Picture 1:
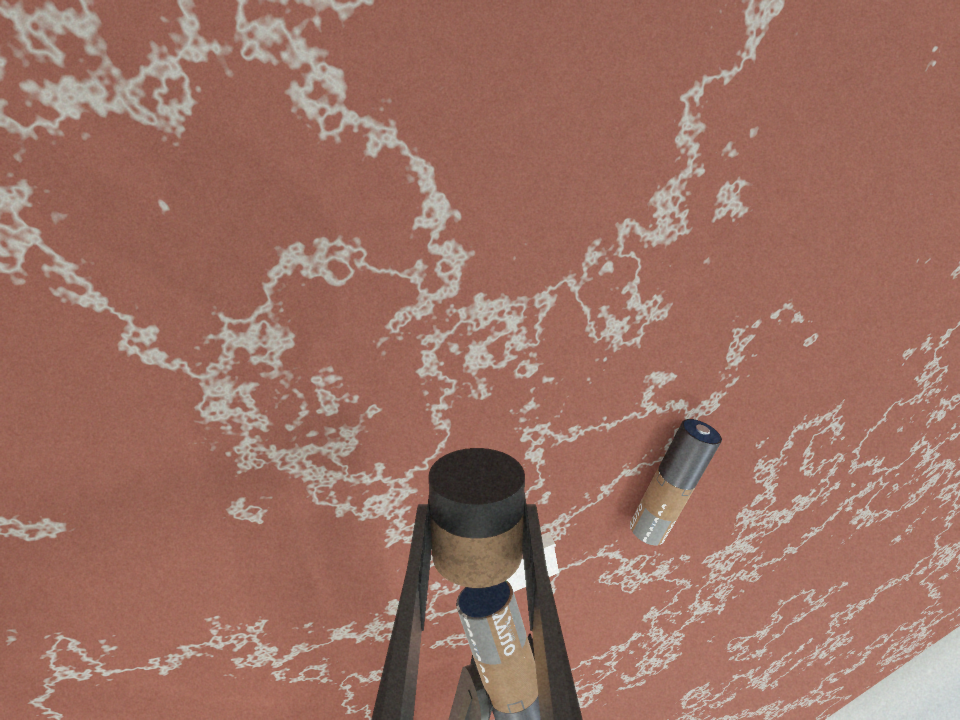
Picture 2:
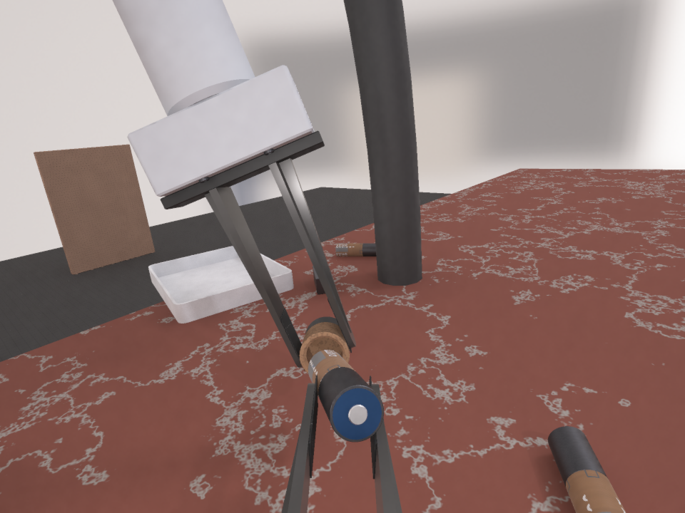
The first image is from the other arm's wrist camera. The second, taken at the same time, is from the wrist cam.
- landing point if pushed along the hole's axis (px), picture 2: x=328, y=355
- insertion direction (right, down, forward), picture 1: [0.00, -0.92, -0.39]
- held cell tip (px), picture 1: x=484, y=596
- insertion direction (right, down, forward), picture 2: [0.01, -0.13, 0.99]
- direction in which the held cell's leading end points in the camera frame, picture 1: [-0.26, -0.92, -0.29]
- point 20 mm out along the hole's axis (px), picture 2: x=322, y=372
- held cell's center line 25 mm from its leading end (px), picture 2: x=335, y=381
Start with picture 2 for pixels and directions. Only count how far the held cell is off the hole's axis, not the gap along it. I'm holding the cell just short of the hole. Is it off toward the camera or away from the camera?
It's off toward the camera.
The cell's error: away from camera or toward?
Toward the camera.
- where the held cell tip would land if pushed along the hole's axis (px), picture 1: x=484, y=553
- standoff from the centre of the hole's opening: 0.0169 m
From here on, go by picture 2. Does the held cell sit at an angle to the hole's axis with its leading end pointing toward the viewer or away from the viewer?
away
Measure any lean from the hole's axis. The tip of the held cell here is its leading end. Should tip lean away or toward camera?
toward
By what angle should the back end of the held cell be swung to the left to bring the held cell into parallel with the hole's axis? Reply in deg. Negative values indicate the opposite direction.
+10.2
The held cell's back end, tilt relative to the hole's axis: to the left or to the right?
right
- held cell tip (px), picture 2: x=326, y=368
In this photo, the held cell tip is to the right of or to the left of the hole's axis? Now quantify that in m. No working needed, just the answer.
0.0018 m right
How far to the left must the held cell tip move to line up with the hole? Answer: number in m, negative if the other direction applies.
+0.0018
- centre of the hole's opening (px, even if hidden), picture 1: x=477, y=553
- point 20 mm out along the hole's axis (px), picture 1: x=477, y=603
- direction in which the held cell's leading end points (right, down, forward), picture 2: [-0.19, 0.06, 0.98]
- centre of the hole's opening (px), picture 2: x=324, y=356
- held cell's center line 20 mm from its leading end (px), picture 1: x=500, y=645
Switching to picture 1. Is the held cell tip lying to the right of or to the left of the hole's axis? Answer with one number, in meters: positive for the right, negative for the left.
+0.0021
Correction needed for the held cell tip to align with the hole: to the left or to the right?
left
